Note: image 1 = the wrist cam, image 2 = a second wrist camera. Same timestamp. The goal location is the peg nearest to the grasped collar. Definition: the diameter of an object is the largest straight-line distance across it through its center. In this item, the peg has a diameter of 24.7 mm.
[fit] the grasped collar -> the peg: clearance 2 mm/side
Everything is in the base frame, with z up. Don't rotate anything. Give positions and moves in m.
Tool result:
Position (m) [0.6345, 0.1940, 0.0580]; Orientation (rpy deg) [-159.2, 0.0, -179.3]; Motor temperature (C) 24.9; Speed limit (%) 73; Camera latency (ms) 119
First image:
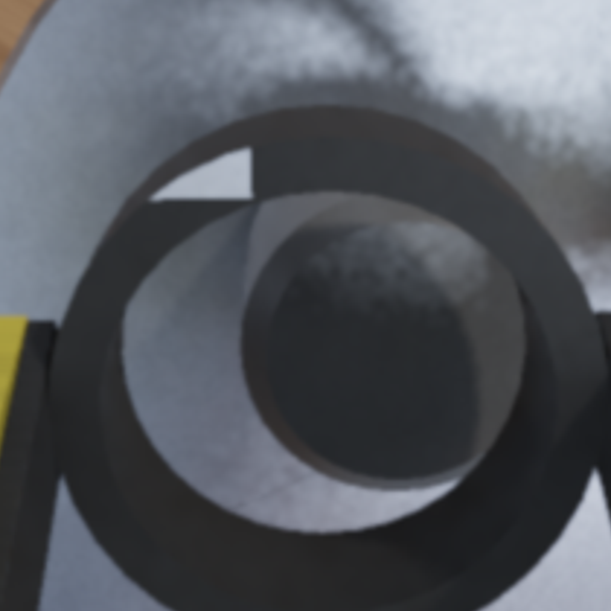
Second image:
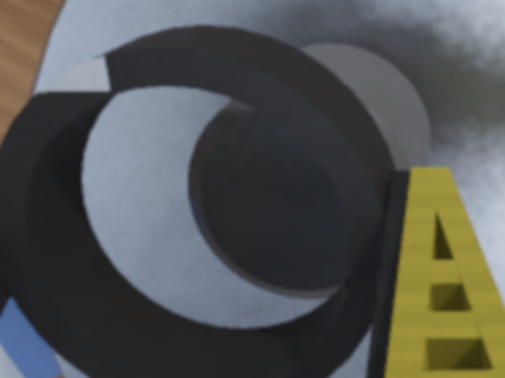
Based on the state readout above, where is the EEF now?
[0.6345, 0.1940, 0.0580]
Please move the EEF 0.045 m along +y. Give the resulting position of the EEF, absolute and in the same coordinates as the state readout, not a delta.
[0.6345, 0.2390, 0.0580]
